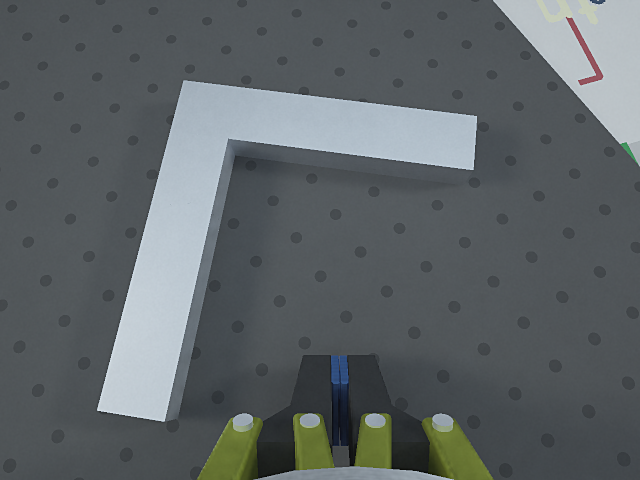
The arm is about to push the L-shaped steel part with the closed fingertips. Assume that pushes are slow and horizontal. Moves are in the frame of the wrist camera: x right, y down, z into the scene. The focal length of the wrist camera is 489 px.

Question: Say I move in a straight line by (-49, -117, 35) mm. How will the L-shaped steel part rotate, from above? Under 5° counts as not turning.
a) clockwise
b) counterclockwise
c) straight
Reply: b
